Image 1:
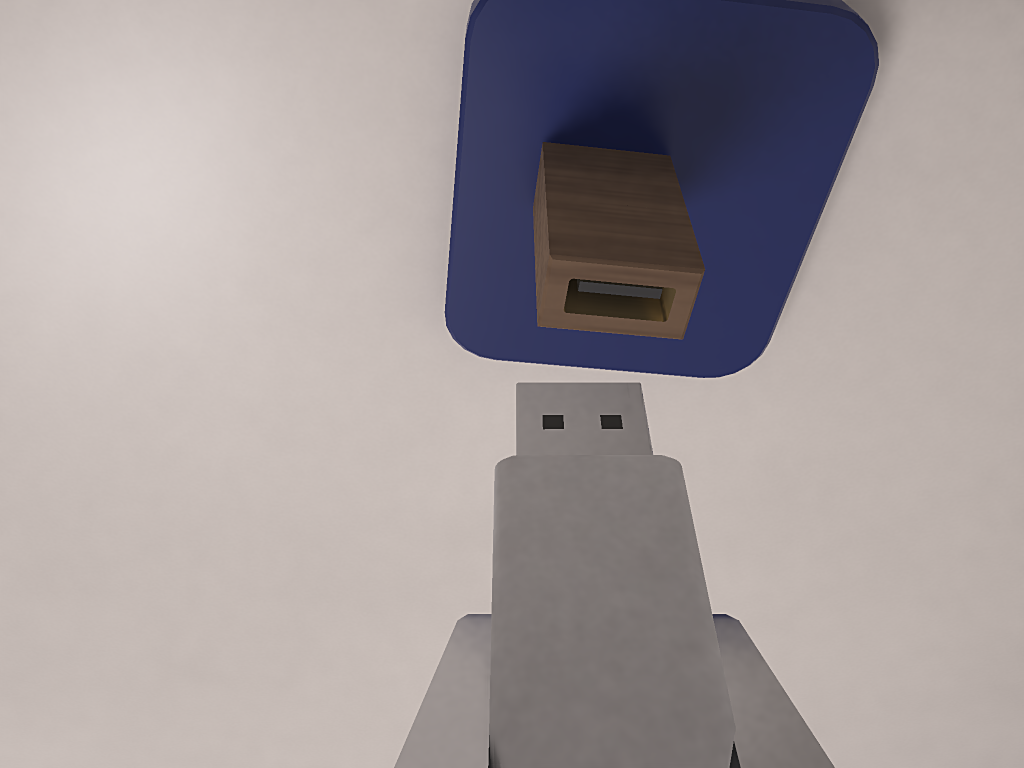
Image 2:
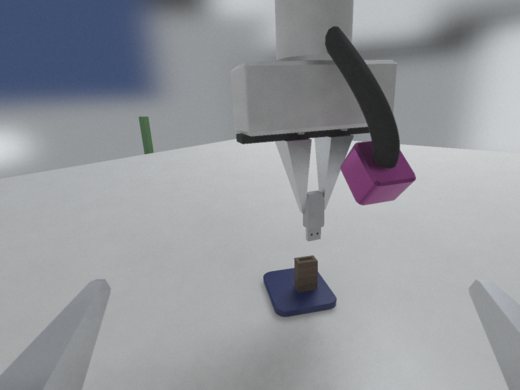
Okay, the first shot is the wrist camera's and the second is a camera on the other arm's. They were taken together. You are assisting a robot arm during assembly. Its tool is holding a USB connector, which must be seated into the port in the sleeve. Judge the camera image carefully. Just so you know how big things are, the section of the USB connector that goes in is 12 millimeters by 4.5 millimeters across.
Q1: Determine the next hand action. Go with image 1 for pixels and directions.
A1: Twist the USB connector 7° clockwise, as seen from its rear end. Shift the USB connector 5.6 mm to the right and 2.5 mm further from the camera. Then push it straight in.
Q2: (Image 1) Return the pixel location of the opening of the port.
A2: (619, 300)
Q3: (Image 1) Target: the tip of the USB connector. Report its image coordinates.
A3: (577, 398)
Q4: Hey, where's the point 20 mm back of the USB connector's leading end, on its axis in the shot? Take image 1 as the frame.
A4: (592, 567)
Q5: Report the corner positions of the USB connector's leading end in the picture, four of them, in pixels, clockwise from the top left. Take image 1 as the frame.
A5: (515, 380), (641, 380), (636, 414), (515, 414)
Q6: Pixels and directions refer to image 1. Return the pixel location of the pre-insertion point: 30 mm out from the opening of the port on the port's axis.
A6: (652, 500)
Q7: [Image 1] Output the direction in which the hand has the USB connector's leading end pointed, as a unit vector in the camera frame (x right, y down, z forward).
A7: [0.00, -0.66, 0.75]
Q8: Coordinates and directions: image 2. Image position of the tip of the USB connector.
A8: (313, 239)
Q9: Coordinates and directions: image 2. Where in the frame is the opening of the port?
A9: (305, 259)
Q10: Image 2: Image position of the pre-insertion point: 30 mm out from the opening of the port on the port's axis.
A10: (306, 226)
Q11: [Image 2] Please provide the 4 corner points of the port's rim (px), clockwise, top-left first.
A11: (298, 258), (311, 256), (313, 259), (299, 261)
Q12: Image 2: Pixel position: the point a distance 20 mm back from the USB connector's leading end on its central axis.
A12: (313, 217)
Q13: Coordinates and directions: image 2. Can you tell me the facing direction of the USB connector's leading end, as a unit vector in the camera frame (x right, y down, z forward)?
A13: [0.04, 0.95, 0.31]
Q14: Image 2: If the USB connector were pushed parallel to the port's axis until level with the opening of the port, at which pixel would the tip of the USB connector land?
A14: (313, 258)
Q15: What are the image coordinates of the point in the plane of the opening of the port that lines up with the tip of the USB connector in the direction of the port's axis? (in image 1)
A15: (568, 289)
